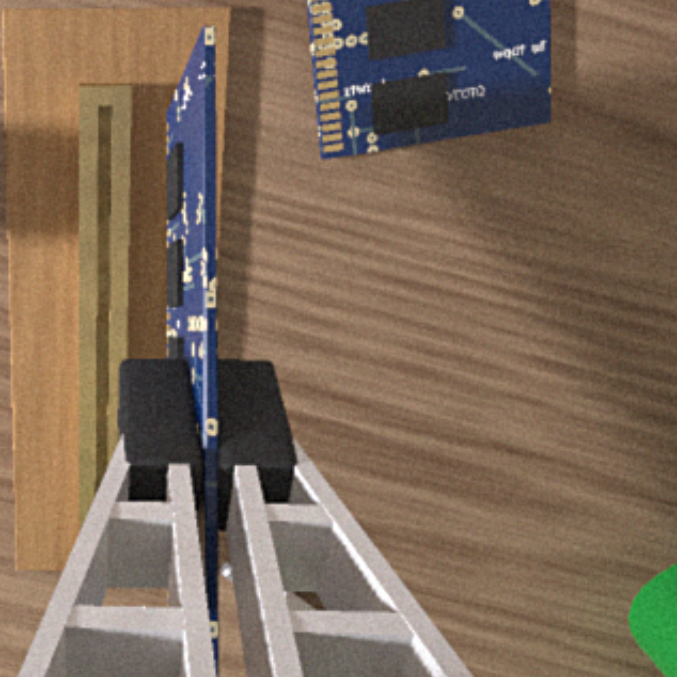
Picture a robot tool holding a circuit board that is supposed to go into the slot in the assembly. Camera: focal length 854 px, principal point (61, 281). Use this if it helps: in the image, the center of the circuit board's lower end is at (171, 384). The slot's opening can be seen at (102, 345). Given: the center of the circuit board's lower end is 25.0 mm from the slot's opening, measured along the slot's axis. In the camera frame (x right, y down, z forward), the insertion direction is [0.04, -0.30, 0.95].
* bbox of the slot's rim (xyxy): [95, 113, 111, 543]
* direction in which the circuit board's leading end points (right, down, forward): [0.02, 0.05, 1.00]
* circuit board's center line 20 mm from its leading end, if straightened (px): (182, 440)
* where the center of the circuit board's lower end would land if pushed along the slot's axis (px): (161, 332)

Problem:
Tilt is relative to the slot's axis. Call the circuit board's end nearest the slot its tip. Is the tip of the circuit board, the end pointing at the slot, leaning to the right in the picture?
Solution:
No

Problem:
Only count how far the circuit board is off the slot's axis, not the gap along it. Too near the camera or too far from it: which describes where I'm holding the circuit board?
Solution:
Too near the camera.

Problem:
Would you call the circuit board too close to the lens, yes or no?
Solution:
Yes

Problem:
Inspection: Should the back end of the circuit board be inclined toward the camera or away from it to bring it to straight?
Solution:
The back end should be inclined 20° away from the camera.

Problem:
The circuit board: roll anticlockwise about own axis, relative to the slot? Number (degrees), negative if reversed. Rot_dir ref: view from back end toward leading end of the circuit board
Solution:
0

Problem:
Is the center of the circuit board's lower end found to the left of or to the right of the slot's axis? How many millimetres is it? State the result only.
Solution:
11.8 mm right
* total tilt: 20°
